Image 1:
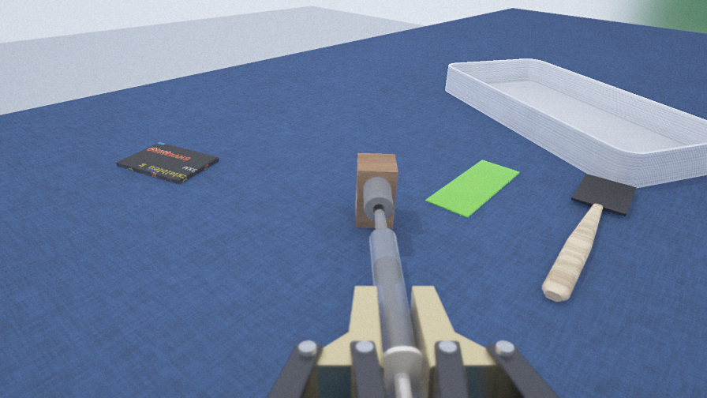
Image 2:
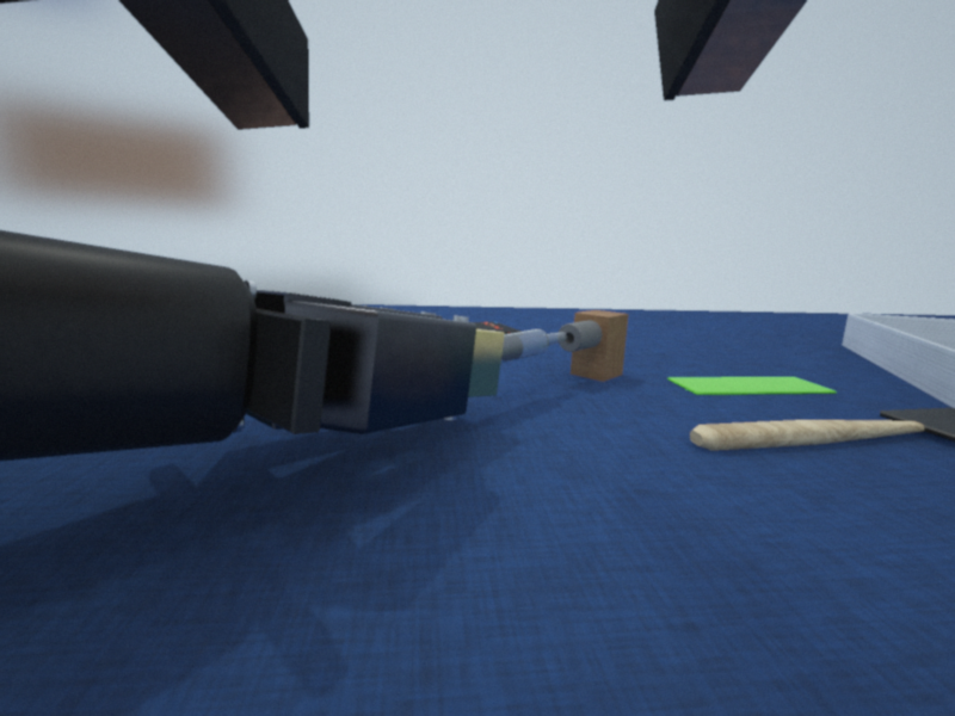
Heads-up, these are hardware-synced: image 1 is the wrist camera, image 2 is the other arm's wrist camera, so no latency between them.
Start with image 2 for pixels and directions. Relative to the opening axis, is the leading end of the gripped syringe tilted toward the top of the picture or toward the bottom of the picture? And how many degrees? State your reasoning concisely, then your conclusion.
Leading end at [562, 336]
30 mm back along its center line: [526, 344]
If it were straight, that would be at [525, 344]
The difference has a component of 0.5 px toward the bottom of the picture
At about 2.26 px/mm, that's 0.5 / 2.26 = 0.2 mm
Its back end leans asin(0.2 / 30) = 0° that way
Answer: 0 degrees
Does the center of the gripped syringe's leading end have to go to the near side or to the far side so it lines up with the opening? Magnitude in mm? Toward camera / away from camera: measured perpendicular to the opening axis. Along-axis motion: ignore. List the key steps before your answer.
Image 2: leading end at [562, 336], opening at [569, 338]
Image 1: leading end at [379, 213], opening at [378, 209]
Let g be the gap along the axis, d the offset away from image 2's camera, and s the offset downward in image 2
s ≈ -1.3 mm
In image 2 it looks 2.9 mm out along the axis: 0.55 g + 0.84 d = 2.9
In image 1 it looks 0.1 mm across the axis (right is positive): -0.99 d + 0.17 s = 0.1
Solving: g = 5.8 mm, d = -0.3 mm
Answer: Far side, 0.3 mm
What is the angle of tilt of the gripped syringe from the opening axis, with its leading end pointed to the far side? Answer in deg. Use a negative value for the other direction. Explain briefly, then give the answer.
If it were straight, the gripped syringe would be seen about 34° from end-on
It's seen about 33° from end-on
Its back end leans 34 - 33 = 1° to the near side, so its leading end points to the far side
Answer: +1
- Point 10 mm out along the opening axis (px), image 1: [379, 220]
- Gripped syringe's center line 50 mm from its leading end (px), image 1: [388, 284]
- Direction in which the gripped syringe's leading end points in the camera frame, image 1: [-0.02, -0.50, 0.86]
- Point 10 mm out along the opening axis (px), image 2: [557, 340]
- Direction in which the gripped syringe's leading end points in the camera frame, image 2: [0.67, -0.14, 0.73]
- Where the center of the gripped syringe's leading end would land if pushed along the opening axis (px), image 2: [569, 335]
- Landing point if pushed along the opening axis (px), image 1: [378, 207]
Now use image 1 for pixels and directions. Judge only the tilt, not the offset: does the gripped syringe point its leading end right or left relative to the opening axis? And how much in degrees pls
Left, 1 degree
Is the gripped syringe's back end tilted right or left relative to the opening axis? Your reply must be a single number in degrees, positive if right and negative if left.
+1
